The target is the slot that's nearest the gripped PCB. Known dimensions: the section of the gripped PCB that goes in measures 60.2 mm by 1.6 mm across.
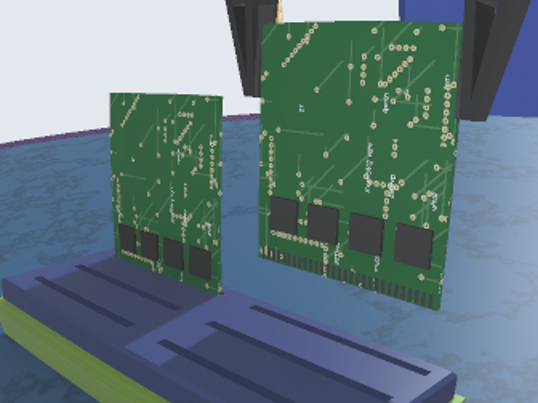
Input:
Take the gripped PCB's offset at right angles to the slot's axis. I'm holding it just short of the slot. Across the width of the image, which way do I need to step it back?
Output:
To the left.
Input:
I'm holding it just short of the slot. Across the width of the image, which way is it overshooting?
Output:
To the right.
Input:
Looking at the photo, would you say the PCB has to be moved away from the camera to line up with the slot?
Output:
No
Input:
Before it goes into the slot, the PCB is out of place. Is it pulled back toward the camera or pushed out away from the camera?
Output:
Pushed out
